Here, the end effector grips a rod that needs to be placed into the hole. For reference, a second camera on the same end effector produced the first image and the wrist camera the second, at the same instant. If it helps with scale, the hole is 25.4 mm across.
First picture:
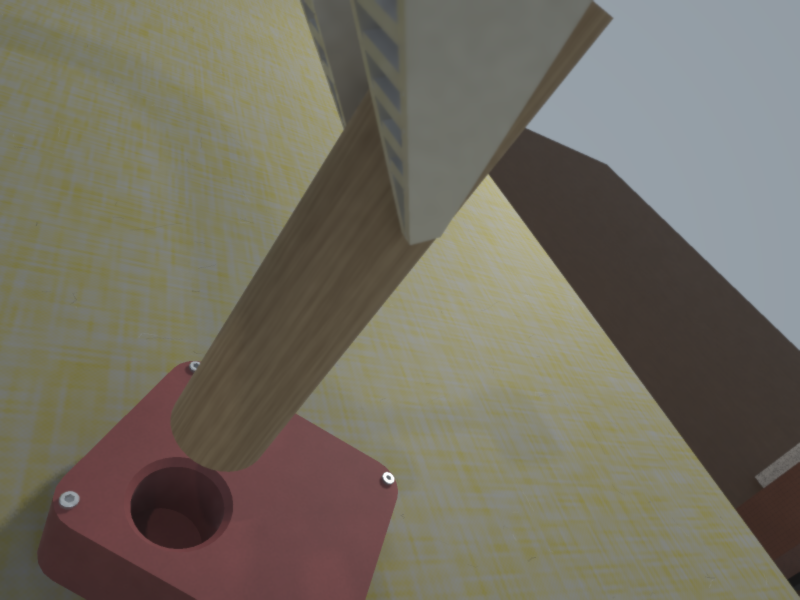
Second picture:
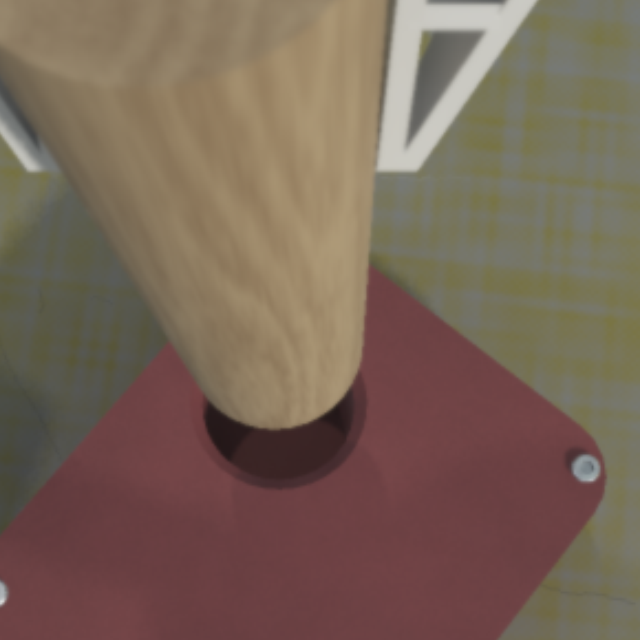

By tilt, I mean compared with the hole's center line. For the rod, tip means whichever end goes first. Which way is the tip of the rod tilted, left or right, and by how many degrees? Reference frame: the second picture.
Right, 4 degrees
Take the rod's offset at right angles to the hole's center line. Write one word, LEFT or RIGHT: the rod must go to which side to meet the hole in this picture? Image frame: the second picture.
RIGHT
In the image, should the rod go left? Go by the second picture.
No
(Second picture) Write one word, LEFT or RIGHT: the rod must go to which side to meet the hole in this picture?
RIGHT
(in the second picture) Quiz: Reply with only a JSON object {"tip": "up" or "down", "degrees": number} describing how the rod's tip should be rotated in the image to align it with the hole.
{"tip": "down", "degrees": 4}
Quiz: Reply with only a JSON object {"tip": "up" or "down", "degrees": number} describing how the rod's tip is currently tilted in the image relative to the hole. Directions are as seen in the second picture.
{"tip": "up", "degrees": 4}
